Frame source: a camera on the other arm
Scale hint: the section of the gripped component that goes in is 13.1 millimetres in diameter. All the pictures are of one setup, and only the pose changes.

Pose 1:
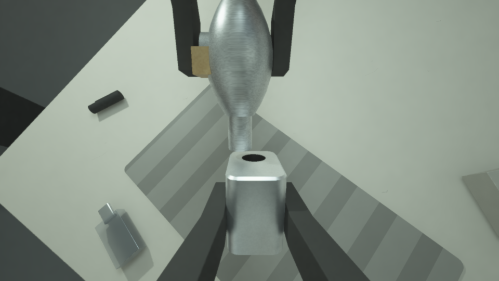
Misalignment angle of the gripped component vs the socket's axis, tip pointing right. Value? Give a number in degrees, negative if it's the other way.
0

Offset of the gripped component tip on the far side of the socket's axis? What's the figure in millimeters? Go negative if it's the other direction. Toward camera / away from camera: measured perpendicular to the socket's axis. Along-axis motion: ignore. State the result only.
+1.7

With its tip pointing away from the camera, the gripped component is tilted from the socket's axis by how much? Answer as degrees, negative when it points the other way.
0

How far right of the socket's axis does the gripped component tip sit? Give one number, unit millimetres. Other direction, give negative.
-7.6
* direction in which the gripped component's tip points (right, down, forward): [0.00, 0.98, 0.22]

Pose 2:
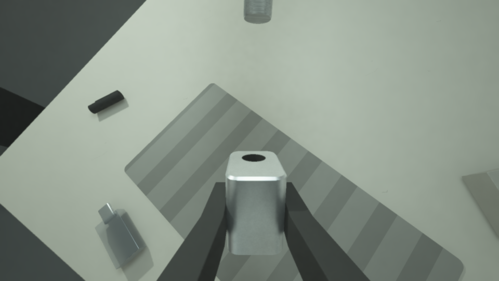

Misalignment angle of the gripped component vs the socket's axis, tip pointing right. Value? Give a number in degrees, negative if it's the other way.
-2

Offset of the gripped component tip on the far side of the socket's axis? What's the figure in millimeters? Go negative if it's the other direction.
-2.6

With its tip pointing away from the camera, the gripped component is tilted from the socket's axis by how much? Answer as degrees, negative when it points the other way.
0

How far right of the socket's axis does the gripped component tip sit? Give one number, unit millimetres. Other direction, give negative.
+1.0
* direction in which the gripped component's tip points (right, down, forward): [-0.04, 0.97, 0.23]

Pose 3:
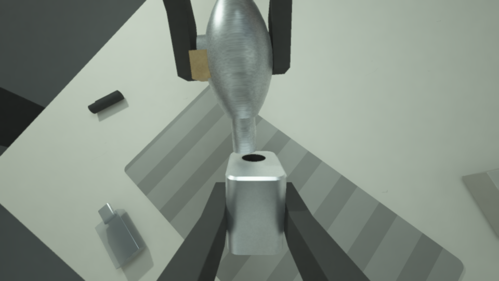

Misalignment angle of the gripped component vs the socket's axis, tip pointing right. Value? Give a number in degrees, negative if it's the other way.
+4

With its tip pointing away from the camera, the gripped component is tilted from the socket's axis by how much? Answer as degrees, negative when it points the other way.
0

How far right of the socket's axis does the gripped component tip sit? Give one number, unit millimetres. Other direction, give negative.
-4.8
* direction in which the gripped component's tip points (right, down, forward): [0.07, 0.97, 0.22]

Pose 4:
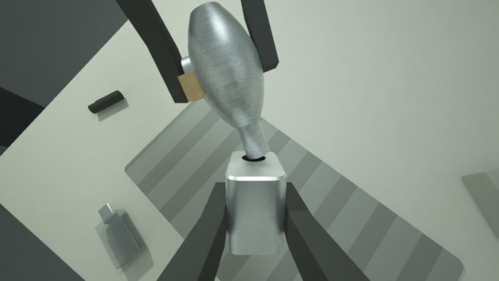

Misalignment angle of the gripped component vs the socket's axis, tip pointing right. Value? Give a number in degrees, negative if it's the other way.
+20

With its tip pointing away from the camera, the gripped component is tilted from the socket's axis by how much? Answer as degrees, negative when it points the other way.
+3

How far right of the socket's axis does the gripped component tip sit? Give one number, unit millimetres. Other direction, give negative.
+2.7
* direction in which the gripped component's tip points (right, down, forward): [0.35, 0.91, 0.23]

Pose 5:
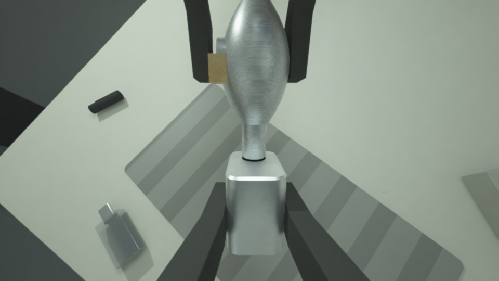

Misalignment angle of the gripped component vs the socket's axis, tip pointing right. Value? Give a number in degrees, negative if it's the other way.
0

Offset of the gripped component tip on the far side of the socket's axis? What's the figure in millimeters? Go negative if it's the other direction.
0.0

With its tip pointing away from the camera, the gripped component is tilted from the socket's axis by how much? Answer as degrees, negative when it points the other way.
+1

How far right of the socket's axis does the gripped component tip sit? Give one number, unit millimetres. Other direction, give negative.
0.0
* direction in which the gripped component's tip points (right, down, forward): [0.00, 0.97, 0.23]

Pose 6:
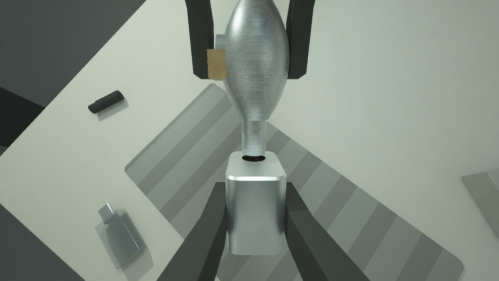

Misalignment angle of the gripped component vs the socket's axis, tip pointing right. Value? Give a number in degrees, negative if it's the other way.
0

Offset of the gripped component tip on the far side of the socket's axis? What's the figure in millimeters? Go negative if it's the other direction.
0.0

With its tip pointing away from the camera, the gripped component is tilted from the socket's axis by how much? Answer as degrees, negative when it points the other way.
0

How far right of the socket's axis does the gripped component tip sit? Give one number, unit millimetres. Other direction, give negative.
0.0
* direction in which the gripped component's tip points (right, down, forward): [0.00, 0.97, 0.22]

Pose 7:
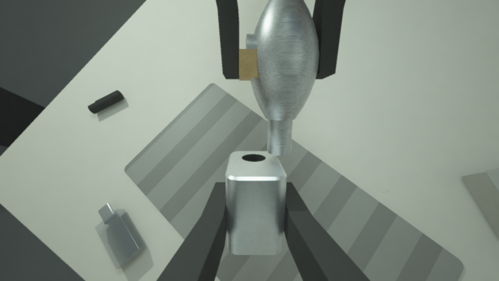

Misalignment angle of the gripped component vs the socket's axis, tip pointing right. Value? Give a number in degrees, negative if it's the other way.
0

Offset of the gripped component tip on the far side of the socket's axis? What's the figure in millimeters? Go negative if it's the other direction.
+2.1

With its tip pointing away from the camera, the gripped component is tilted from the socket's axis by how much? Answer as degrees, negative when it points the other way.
0

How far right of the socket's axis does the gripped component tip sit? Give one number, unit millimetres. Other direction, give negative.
+13.9
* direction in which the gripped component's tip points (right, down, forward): [0.00, 0.97, 0.22]

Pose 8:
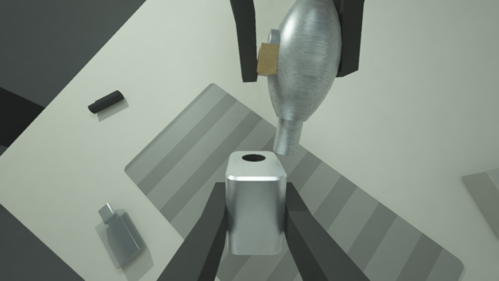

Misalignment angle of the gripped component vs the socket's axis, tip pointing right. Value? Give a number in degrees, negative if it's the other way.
-8

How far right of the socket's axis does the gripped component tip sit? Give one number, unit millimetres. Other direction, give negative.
+17.0
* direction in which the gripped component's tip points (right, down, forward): [-0.14, 0.96, 0.23]
